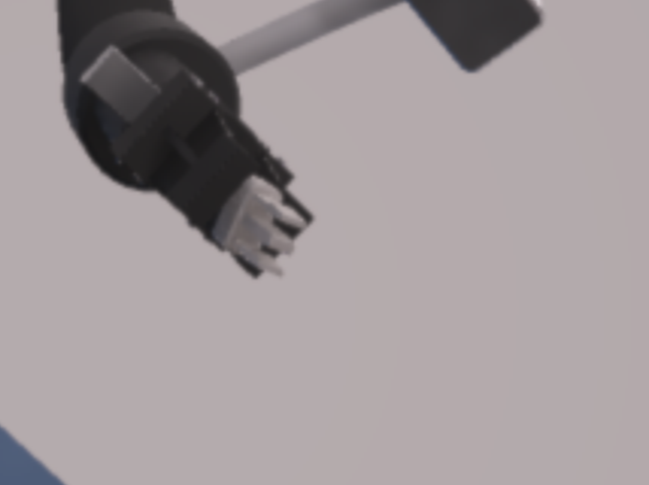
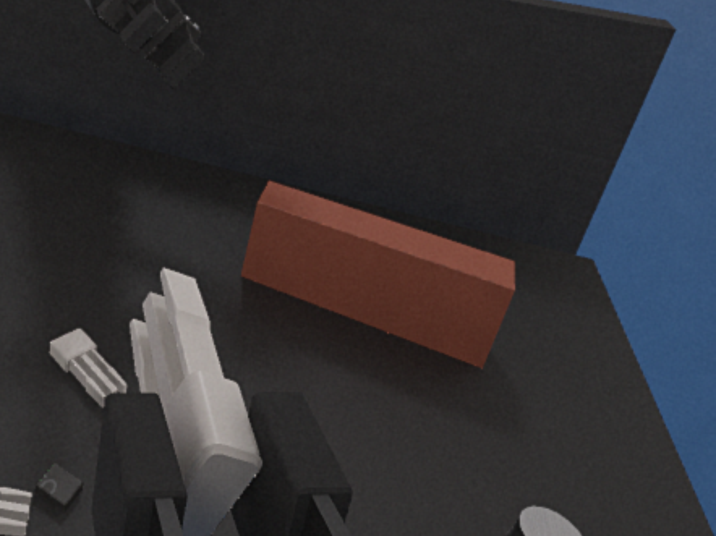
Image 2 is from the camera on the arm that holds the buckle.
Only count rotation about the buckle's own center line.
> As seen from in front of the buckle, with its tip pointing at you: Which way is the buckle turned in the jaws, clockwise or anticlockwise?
Anticlockwise
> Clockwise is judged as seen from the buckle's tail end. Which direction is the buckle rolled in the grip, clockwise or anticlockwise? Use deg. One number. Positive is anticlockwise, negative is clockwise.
-19
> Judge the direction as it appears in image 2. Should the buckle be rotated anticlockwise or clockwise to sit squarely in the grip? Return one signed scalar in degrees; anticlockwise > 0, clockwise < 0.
19
